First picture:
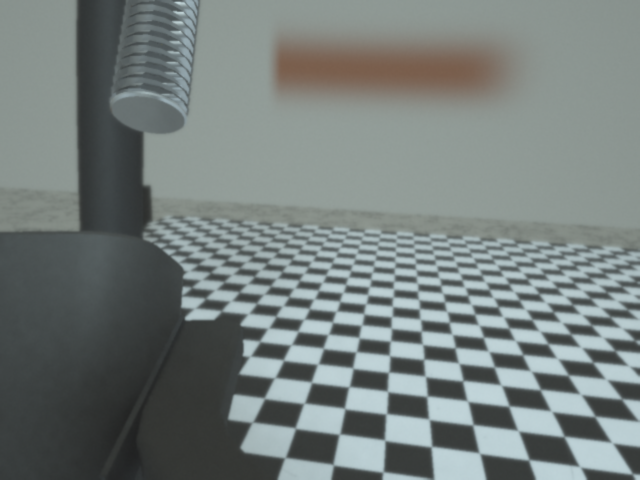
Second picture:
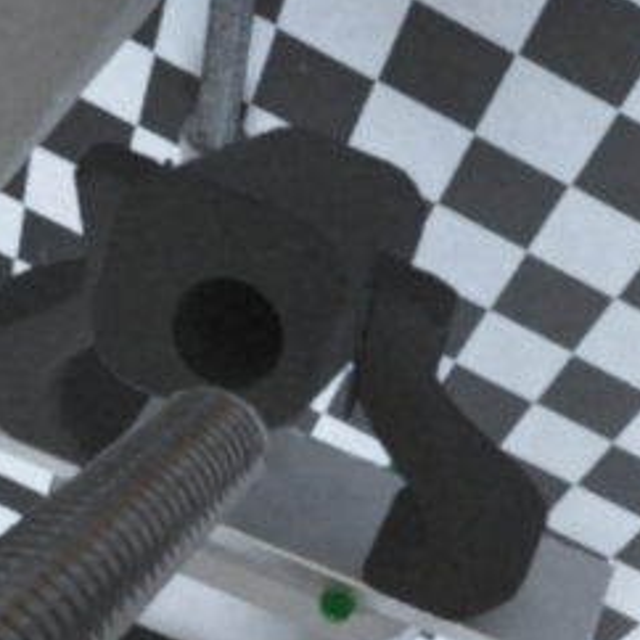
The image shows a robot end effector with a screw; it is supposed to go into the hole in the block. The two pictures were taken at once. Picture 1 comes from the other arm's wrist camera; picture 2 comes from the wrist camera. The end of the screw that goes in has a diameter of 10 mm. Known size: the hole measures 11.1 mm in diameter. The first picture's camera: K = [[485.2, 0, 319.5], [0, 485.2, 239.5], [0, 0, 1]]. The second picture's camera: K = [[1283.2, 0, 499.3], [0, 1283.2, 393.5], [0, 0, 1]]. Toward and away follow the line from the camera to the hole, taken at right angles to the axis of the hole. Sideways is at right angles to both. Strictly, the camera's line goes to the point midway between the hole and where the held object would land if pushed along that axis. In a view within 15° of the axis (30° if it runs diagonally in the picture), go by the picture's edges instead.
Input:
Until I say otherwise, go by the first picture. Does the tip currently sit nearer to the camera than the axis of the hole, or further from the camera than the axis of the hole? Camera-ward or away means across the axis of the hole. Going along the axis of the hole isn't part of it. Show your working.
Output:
The first picture: tip at (149, 116), hole at (91, 251)
The second picture: tip at (212, 441), hole at (227, 334)
Let g be the gap along the axis, d the offset away from the first picture's camera, and s the offset to the right in the first picture
s ≈ 5.0 mm
In the first picture it looks 18.3 mm out along the axis: 0.97 g - 0.23 d + 0.01 s = 18.3
In the second picture it looks 6.2 mm across the axis (down is positive): -0.82 d + 0.57 s = 6.2
Solving: g = 17.8 mm, d = -4.1 mm
Answer: Nearer
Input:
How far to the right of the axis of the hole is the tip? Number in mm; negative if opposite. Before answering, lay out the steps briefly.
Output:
Tip at (149, 116), hole at (91, 251)
Gap along the axis ≈ 17.8 mm
Pushed straight in, it lands at (136, 247)
Its miss has a component of 44.2 px to the right
Scale that way ≈ 8.83 px/mm
Offset = 44.2 / 8.83 = 5.0 mm
Answer: +5.0
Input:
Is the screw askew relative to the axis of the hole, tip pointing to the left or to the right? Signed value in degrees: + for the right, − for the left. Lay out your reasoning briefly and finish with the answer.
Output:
Tip at (149, 116)
10 mm back along its center line: (157, 52)
If it were straight, that would be at (155, 51)
The difference has a component of 2.4 px to the right
At about 7.85 px/mm, that's 2.4 / 7.85 = 0.3 mm
Its tail end leans asin(0.3 / 10) = 2° that way, so its tip points to the left
Answer: -2
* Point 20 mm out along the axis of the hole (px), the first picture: (108, 108)
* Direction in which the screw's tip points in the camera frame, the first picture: [-0.01, 0.95, -0.30]
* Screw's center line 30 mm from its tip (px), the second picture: (39, 607)
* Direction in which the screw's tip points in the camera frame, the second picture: [0.13, -0.30, 0.95]
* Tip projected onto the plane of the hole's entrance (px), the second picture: (282, 375)
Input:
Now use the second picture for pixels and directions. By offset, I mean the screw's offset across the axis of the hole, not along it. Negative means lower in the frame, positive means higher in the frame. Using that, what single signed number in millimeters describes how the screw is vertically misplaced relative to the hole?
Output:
-3.9 mm
